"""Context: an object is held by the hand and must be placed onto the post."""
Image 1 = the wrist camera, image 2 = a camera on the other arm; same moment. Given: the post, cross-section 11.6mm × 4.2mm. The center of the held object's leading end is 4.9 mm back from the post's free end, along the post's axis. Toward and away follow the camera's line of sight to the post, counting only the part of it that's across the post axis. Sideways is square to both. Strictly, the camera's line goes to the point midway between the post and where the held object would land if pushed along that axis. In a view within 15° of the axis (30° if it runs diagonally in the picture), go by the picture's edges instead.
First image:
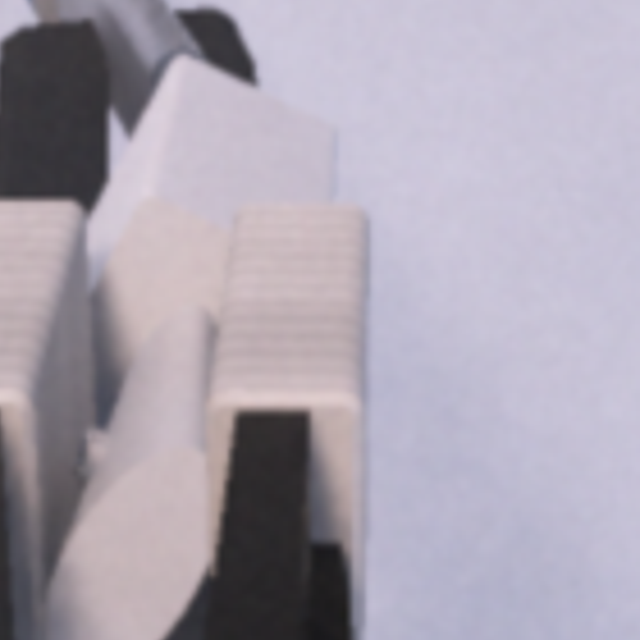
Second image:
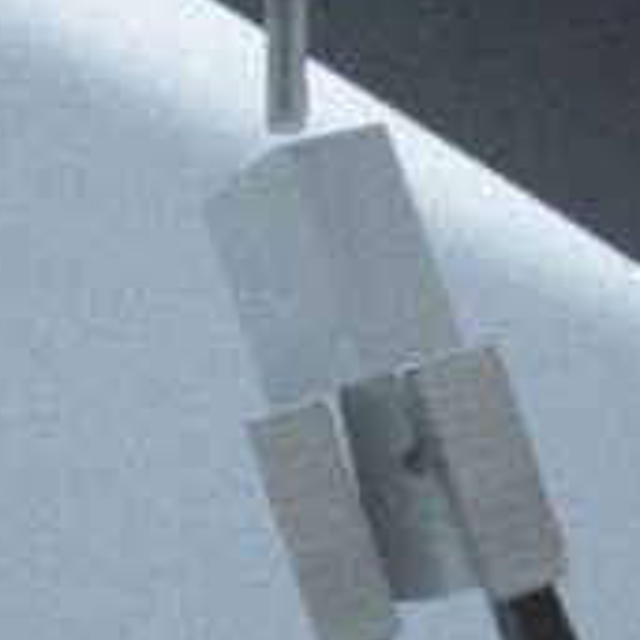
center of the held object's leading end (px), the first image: (197,207)
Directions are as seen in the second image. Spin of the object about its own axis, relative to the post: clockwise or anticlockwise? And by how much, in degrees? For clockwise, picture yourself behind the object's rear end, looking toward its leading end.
27.0° clockwise
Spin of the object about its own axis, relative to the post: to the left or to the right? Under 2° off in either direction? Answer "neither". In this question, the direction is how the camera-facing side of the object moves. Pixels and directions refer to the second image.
right
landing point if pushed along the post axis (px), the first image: (180,179)
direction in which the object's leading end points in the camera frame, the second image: [-0.31, -0.94, 0.12]
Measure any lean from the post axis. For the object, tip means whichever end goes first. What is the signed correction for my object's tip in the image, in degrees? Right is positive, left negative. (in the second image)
18.0°
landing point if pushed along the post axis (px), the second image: (289,114)
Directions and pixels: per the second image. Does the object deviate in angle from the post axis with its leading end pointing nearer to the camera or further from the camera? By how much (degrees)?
0.4° further
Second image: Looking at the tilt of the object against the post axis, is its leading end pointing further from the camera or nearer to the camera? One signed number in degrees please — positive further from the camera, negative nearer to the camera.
0.4
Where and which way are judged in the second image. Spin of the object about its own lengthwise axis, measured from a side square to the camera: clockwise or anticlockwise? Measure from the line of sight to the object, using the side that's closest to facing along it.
clockwise
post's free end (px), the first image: (182,127)
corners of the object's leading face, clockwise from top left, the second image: (198,205), (278,142), (389,118), (298,181)
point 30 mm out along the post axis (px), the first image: (300,319)
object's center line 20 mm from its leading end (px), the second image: (356,358)
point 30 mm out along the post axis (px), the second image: (289,421)
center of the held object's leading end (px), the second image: (289,163)
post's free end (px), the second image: (287,123)
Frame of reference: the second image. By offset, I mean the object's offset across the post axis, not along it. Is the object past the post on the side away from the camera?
No
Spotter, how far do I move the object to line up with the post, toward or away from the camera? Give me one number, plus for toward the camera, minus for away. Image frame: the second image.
-3.9 mm
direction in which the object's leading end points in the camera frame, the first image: [-0.02, -0.40, 0.92]
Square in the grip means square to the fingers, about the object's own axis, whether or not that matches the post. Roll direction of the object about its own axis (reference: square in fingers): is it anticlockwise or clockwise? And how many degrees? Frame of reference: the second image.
27.0° clockwise
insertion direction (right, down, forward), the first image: [-0.33, -0.38, 0.87]
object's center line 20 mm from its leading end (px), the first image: (171,349)
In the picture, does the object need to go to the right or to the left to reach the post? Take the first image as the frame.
It needs to go to the right.
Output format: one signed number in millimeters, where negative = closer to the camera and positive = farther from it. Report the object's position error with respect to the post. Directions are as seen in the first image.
3.4
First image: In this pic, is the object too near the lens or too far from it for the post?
Too far
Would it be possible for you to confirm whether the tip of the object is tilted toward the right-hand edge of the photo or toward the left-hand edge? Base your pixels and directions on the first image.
It is tilted toward the right-hand edge.
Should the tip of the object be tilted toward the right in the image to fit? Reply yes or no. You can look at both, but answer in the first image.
no
